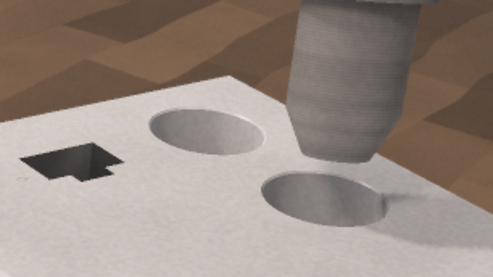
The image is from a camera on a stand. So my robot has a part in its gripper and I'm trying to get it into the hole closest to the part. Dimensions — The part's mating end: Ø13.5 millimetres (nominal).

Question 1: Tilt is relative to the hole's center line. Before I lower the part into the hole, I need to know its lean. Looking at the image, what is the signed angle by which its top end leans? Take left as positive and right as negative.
3.0°
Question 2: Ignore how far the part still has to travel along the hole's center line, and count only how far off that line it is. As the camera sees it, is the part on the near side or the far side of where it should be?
the near side
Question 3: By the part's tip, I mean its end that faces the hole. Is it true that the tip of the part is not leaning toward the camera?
No
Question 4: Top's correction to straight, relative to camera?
12.9° toward the camera.
